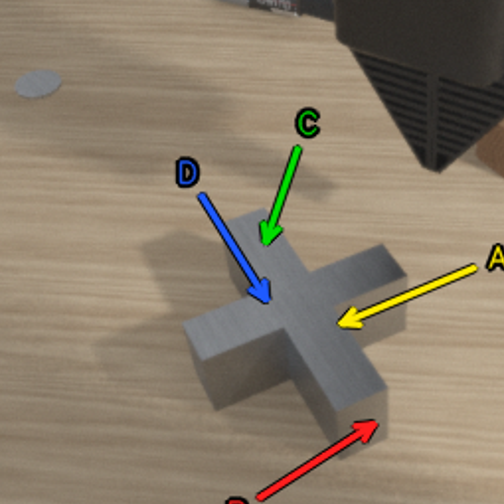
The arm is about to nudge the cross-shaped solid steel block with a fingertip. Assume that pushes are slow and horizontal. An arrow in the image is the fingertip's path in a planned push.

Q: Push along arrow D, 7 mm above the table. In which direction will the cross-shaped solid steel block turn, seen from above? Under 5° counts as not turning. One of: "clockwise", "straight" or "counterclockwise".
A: straight
